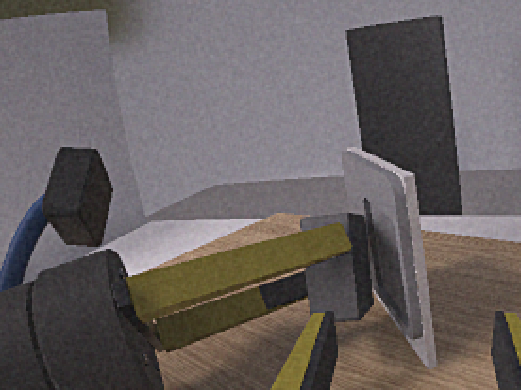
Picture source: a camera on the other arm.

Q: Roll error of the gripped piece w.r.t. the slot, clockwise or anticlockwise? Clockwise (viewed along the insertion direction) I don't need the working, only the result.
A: Anticlockwise
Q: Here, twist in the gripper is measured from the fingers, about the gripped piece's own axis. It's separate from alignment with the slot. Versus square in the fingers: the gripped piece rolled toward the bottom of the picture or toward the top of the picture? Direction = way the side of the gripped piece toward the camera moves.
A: Down
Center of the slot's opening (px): (384,259)
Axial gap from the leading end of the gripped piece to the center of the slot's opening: 12 mm
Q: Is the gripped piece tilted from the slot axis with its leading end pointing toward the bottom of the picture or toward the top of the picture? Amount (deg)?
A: 9° down
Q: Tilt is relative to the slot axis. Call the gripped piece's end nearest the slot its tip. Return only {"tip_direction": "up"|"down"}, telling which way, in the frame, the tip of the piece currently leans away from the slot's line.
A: {"tip_direction": "down"}
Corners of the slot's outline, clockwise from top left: (362,195), (394,221), (410,331), (377,287)
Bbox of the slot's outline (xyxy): [362, 195, 410, 331]
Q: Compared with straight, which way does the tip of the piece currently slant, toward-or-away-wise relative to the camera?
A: Toward the camera
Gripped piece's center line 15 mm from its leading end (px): (334,265)
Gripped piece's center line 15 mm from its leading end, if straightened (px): (335,270)
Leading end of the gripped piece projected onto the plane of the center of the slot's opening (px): (384,257)
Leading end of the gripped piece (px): (362,263)
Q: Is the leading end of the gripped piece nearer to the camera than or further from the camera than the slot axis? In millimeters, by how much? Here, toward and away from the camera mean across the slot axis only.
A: Hard to tell from this view: somewhere between 5 mm nearer and 14 mm further. I'd look again from closer, or from another side.
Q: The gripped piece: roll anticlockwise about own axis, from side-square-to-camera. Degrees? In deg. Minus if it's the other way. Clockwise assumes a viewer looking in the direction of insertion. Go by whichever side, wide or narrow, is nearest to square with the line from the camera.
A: -3
